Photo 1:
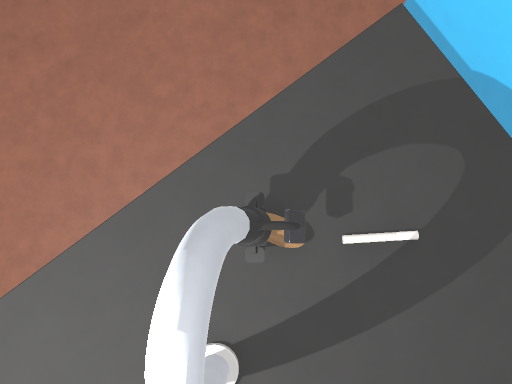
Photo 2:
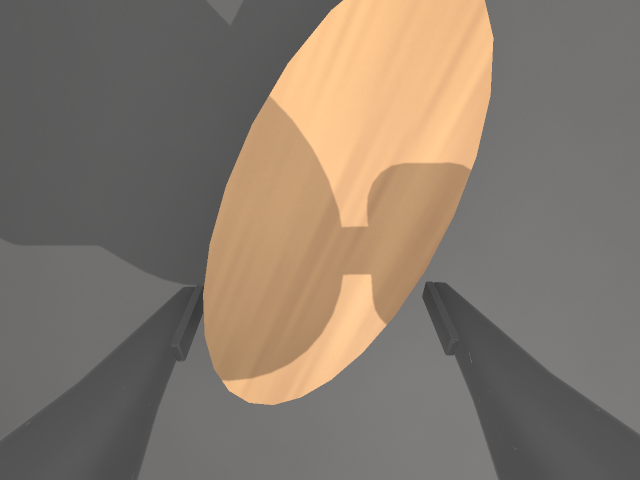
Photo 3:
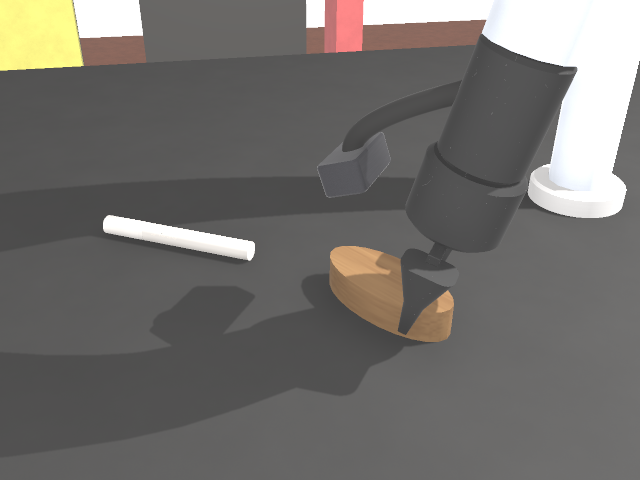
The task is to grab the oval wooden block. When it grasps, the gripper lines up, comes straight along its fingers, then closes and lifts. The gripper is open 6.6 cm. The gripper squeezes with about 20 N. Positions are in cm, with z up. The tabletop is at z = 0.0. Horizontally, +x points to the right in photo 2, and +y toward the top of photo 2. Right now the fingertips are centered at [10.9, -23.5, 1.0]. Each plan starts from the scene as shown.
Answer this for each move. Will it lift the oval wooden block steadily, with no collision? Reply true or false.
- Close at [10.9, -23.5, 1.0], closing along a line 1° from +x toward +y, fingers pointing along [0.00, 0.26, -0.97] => true
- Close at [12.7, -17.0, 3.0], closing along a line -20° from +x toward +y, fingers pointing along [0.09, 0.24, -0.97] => false
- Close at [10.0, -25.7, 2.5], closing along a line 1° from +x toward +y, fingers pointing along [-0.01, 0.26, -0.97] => false
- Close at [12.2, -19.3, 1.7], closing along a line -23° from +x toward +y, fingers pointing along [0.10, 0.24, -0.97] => true
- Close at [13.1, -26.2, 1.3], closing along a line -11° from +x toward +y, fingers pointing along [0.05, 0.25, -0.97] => false
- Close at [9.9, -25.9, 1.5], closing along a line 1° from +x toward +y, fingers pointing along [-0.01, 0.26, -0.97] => false
